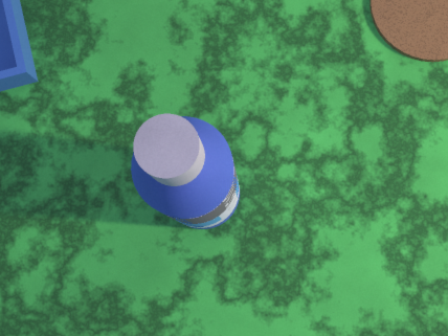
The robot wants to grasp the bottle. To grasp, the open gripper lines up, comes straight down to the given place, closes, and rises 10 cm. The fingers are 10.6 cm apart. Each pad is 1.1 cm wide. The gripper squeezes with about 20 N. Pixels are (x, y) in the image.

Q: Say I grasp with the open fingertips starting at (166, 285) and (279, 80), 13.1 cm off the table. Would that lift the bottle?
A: No
